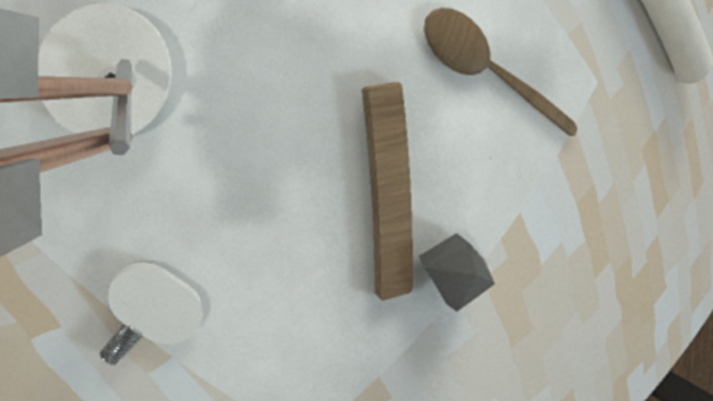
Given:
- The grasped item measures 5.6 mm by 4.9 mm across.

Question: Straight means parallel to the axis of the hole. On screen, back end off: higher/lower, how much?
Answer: Lower, 22°

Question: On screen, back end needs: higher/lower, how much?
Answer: Higher, 22°

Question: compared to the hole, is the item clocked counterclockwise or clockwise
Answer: counterclockwise

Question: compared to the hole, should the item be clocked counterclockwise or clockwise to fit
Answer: clockwise

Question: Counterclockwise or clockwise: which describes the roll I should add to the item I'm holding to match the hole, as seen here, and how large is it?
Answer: Clockwise, 13°.

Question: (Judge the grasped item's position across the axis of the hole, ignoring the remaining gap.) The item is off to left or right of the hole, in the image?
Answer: Right

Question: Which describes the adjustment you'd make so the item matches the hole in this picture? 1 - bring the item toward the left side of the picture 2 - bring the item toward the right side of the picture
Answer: 1

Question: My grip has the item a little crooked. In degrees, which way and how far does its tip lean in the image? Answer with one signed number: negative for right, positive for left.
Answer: 3°

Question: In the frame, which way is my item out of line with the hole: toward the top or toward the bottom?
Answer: top

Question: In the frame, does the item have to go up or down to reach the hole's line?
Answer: It has to go down in the frame.

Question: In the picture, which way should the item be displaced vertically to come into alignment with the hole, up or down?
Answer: Down
